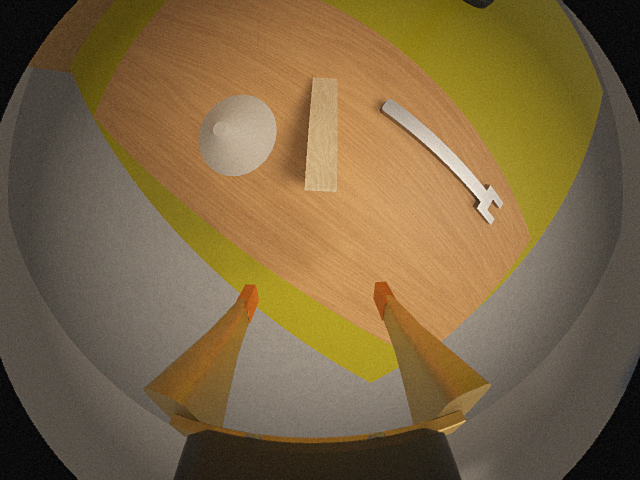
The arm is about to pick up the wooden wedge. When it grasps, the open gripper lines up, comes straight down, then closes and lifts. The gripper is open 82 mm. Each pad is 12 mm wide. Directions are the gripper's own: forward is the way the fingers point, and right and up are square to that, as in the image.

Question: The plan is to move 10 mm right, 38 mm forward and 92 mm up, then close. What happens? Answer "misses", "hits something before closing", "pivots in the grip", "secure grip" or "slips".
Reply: secure grip

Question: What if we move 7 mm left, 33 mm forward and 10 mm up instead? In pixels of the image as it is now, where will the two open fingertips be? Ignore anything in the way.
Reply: [257, 260] and [356, 259]

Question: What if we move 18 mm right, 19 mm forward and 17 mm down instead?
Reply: [287, 298] and [386, 294]
